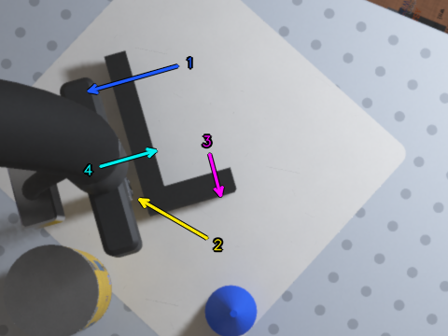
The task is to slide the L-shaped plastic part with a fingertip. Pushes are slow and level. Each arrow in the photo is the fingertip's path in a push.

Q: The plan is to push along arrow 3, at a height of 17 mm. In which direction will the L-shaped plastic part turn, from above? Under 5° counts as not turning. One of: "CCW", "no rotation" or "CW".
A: CW
